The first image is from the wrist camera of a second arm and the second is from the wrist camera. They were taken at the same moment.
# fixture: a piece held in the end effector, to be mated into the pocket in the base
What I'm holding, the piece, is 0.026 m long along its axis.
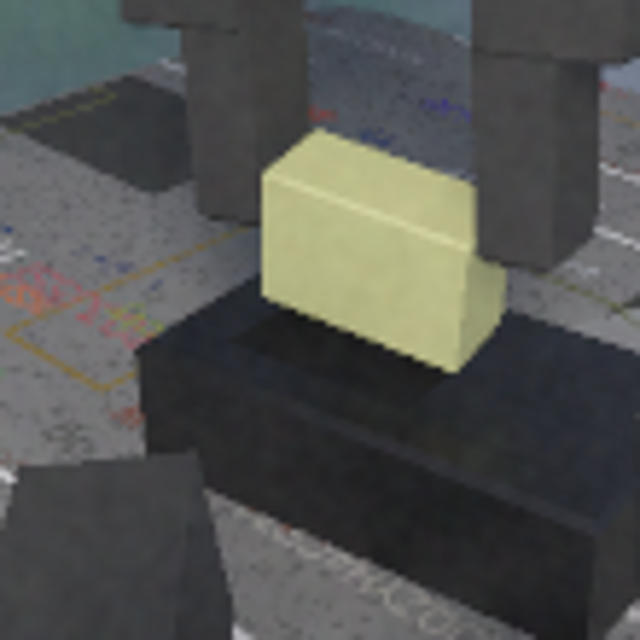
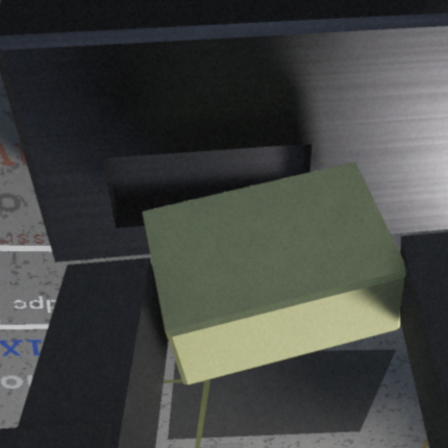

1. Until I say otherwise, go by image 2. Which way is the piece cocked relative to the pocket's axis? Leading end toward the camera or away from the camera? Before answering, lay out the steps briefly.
If it were straight, the piece would be seen about 43° from end-on
It's seen about 49° from end-on
Its rear end leans 49 - 43 = 6° away from the camera, so its leading end points toward the camera
Answer: Toward
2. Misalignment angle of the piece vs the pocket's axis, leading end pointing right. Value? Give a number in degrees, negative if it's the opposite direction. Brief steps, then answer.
Leading end at [253, 214]
20 mm back along its center line: [282, 301]
If it were straight, that would be at [267, 295]
The difference has a component of 13.8 px right
At about 6.02 px/mm, that's 13.8 / 6.02 = 2.3 mm
Its rear end leans asin(2.3 / 20) = 7° that way, so its leading end points left
Answer: -7
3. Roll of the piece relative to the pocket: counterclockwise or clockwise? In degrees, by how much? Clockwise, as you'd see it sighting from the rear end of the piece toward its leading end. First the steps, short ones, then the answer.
Across its leading end, its midline runs from [155, 238] to [348, 191]
Matched to the pocket, that would run from [154, 231] to [348, 198]
So it's rolled about 6° counterclockwise
Answer: 6° counterclockwise
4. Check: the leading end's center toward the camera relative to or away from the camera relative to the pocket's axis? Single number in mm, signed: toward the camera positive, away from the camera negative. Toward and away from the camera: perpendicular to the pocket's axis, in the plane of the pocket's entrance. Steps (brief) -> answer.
Image 2: leading end at [253, 214], pocket at [210, 187]
Image 1: leading end at [380, 311], pocket at [343, 354]
Let g be the gap along the axis, d the offset away from image 2's camera, and s the offset to the right in image 2
s ≈ 7.3 mm
In image 2 it looks 5.9 mm out along the axis: 0.64 g + 0.77 d - 0.03 s = 5.9
In image 1 it looks 7.4 mm out along the axis: 0.86 g - 0.44 d - 0.28 s = 7.4
Solving: g = 10.6 mm, d = -0.8 mm
Answer: 0.8
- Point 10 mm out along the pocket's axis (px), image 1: [342, 305]
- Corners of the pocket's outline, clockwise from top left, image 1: [227, 341], [288, 303], [461, 366], [404, 410]
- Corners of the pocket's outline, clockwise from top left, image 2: [102, 158], [312, 143], [307, 212], [115, 228]
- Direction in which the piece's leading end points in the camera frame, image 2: [-0.25, -0.74, 0.62]
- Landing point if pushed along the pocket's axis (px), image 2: [247, 178]
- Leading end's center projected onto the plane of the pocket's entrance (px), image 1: [380, 362]
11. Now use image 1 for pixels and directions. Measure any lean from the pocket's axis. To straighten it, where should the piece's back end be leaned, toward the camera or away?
It should be leaned away from the camera.
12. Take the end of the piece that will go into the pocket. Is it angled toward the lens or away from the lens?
Away from the lens
